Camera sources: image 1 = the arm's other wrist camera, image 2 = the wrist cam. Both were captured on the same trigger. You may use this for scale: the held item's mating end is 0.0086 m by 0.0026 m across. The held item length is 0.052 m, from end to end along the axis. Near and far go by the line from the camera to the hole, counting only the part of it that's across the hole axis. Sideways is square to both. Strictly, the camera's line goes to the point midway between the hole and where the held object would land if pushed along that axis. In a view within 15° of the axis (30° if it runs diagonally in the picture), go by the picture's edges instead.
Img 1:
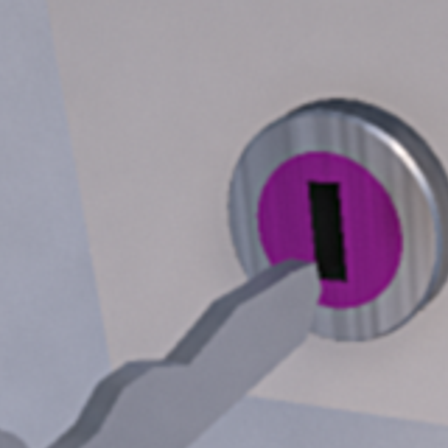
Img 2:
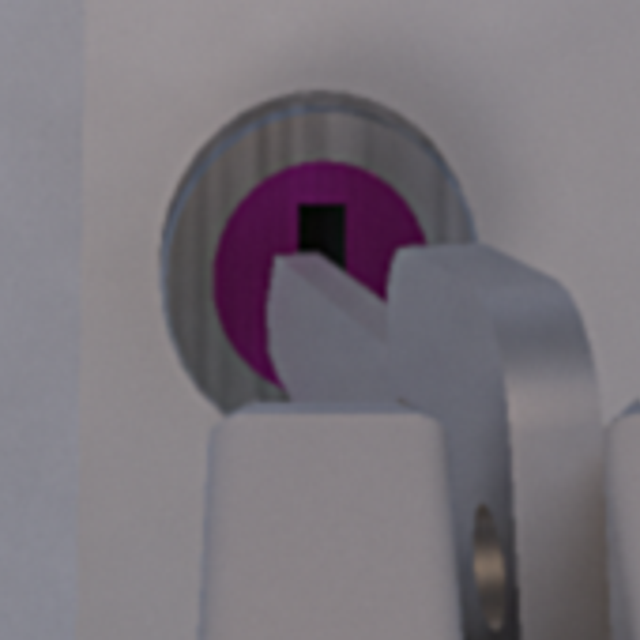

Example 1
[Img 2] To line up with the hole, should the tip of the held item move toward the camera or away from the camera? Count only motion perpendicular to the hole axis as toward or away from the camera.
Away

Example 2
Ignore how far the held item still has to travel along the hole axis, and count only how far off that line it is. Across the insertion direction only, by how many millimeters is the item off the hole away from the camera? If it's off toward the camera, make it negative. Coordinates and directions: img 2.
-0.8 mm

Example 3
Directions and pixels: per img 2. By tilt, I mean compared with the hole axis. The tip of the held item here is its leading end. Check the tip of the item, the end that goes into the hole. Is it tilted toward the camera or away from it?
Away from it

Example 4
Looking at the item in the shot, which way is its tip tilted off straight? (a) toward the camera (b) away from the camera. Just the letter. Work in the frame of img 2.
b

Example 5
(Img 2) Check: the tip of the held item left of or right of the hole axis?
Left

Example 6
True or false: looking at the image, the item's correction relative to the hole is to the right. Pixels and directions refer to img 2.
True

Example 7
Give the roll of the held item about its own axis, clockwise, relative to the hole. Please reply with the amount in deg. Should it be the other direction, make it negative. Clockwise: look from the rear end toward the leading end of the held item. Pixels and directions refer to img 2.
0
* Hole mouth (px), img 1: (327, 232)
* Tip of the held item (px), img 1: (305, 274)
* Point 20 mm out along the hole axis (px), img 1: (206, 318)
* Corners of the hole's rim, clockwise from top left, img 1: (307, 180), (339, 182), (348, 282), (316, 279)
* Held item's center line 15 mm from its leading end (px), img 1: (193, 371)
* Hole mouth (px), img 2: (322, 276)
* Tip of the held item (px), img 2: (288, 324)
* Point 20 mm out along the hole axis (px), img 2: (349, 405)
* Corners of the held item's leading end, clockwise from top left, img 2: (267, 302), (309, 299), (310, 346), (268, 349)
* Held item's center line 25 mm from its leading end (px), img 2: (387, 419)
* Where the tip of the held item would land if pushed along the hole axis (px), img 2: (281, 272)
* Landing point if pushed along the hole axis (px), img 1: (355, 237)

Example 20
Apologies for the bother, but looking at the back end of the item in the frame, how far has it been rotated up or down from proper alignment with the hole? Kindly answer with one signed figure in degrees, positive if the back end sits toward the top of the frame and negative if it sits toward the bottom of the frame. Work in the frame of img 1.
-3°

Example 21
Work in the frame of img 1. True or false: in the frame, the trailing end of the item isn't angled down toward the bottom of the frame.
False
